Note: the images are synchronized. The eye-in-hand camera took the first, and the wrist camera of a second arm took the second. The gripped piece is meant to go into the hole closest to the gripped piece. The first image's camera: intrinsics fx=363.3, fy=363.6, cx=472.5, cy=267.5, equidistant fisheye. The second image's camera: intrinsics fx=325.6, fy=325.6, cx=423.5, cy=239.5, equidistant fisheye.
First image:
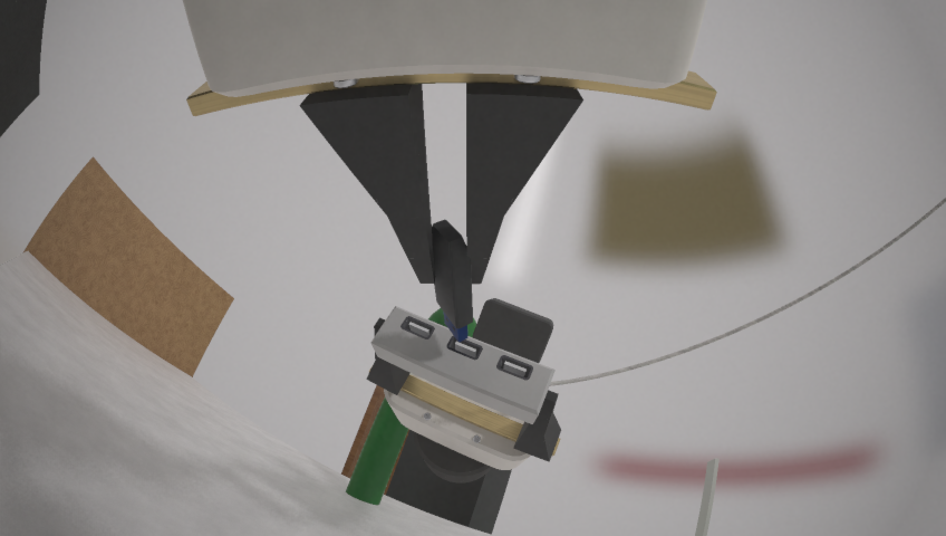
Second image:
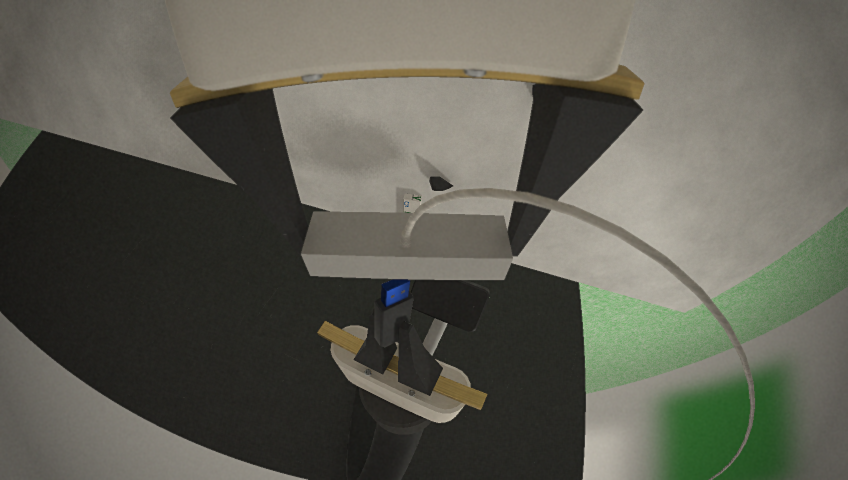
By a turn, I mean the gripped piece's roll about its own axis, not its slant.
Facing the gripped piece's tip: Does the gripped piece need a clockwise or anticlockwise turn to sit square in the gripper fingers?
anticlockwise
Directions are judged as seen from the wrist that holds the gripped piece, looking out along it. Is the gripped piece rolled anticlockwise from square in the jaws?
yes
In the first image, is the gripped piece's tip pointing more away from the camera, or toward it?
away
